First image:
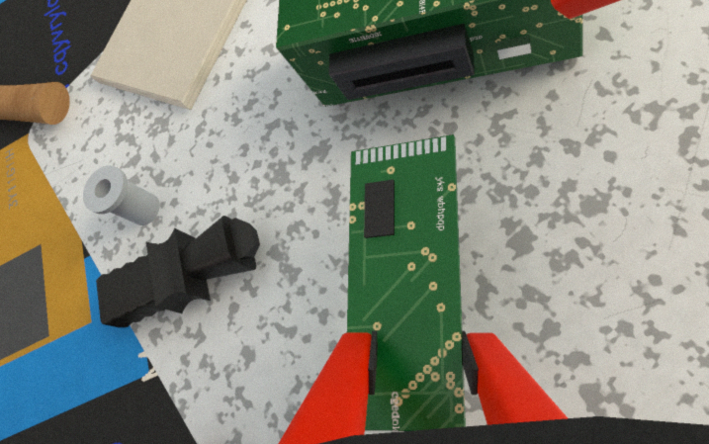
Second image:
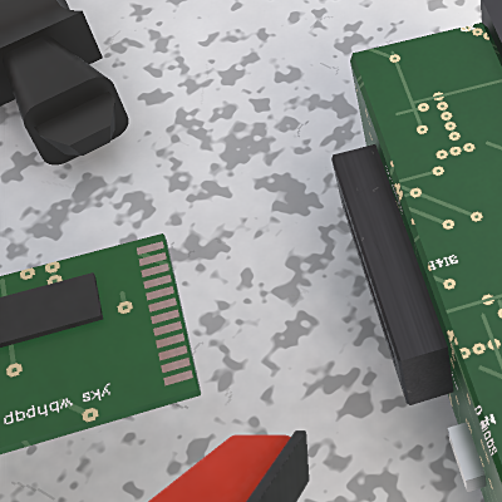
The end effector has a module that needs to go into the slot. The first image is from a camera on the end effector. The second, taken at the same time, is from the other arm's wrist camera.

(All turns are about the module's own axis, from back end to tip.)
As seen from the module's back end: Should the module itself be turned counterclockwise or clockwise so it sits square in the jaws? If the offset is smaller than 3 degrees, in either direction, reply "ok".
clockwise

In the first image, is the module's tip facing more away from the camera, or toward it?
away

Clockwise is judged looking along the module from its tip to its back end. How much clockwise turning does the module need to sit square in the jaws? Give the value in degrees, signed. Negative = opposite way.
-19

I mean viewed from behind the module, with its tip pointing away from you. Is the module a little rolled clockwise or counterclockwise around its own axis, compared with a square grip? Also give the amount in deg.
19 degrees counterclockwise

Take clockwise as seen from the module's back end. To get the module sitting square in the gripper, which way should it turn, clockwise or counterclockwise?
clockwise
